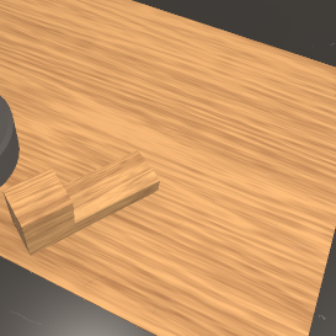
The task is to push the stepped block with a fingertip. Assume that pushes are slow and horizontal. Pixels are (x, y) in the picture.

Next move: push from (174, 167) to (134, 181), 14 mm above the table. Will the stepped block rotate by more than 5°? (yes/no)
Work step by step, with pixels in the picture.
In the picture, it goes mostly left.
The center of mass is at (69, 202).
The push's line passes through the center of mass.
Pushing left, through the center of mass, slides it with almost no turn.
Answer: no
